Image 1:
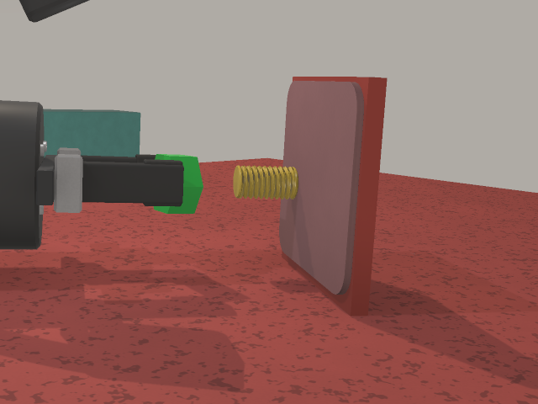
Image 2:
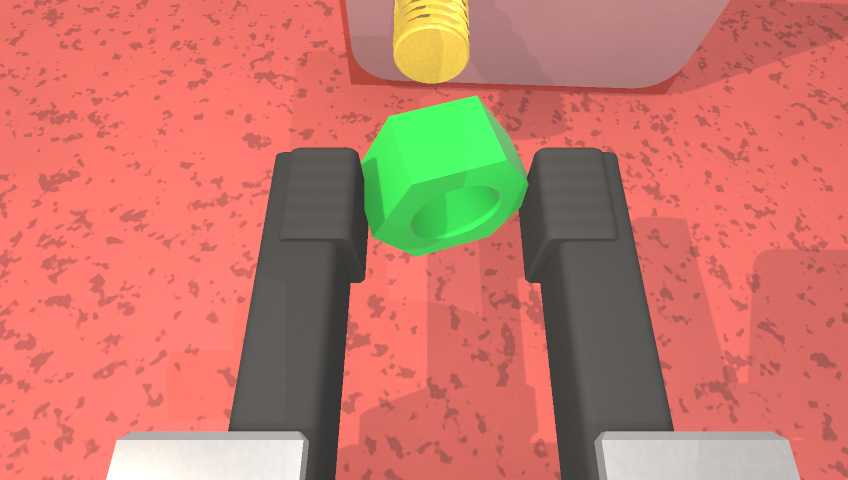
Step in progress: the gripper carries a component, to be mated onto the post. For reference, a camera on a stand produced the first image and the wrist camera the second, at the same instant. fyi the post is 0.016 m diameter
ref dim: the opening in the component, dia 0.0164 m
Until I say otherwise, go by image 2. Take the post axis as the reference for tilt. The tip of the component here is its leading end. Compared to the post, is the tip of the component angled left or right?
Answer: Left.

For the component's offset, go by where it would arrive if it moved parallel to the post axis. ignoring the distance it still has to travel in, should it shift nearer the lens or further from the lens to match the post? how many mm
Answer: nearer the lens, 1.3 mm

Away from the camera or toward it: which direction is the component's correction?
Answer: Toward the camera.

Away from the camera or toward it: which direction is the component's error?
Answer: Away from the camera.
